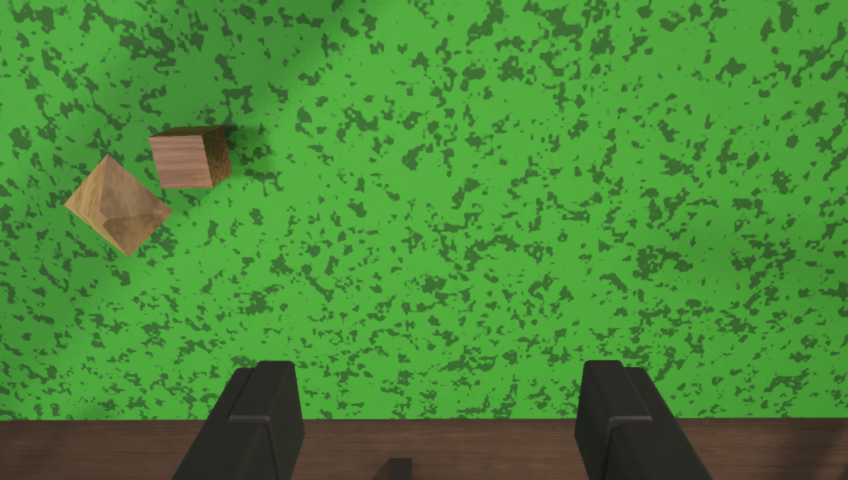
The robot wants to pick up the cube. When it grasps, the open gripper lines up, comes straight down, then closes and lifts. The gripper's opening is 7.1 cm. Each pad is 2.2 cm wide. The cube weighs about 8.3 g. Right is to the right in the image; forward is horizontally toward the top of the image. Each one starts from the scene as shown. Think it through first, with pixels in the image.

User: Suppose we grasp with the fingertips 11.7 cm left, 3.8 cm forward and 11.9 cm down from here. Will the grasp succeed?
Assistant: Open fingertips: [101, 147] and [256, 145]
Their height above the table: 2.1 cm
Way in: clear.
The fingers overlap it by 0.3 cm from their tips.
Width at the pads: 2.3 cm
Once gripped, the pads press on it head-on.
Weight: about 8.3 g
Center of mass: [193, 156], 0.5 cm horizontally from the middle of where it's gripped
The pads can hold that.
Answer: Yes.

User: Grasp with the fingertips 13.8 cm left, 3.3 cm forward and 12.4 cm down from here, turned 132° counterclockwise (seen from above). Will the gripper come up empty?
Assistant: Open fingertips: [76, 97] and [203, 207]
Their height above the table: 1.6 cm
Way in: clear.
The fingers overlap it by 0.9 cm from their tips.
They meet a corner or a slope.
That's too steep for friction to hold.
Answer: Yes

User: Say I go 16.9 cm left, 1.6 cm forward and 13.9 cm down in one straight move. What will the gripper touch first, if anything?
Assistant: Path of the gripper's tip: [438, 399] to [105, 179]
Height above the table: 14.0 cm to 0.1 cm
After 18.3 cm, a finger hits the cube at [206, 174].
Answer: The cube

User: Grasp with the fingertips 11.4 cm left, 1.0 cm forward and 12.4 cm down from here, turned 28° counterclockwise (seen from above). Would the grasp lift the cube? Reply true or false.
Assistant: Open fingertips: [148, 233] and [261, 166]
Their height above the table: 1.6 cm
Way in: clear.
The fingers overlap it by 0.8 cm from their tips.
They meet a corner or a slope.
That's too steep for friction to hold.
Answer: false
